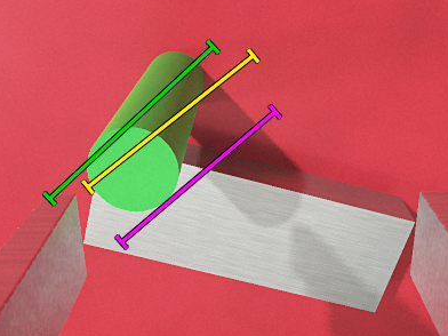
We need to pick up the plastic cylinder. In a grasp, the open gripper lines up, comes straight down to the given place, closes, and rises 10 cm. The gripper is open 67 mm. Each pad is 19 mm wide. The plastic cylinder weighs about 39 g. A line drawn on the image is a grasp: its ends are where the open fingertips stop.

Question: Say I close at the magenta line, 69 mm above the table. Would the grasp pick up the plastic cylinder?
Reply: No.
